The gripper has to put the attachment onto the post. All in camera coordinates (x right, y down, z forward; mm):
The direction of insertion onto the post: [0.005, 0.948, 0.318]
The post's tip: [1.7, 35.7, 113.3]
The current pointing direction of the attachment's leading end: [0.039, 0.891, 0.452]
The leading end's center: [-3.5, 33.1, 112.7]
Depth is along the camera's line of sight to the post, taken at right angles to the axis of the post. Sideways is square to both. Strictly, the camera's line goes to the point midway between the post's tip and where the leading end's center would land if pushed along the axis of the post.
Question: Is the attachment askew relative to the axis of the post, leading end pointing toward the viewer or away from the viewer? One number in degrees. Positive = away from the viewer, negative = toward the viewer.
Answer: 8
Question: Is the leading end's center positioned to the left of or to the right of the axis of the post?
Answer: left
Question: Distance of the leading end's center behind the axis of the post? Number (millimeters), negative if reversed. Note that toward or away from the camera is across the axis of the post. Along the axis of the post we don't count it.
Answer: 0.3
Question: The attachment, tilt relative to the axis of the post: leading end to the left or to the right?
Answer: right
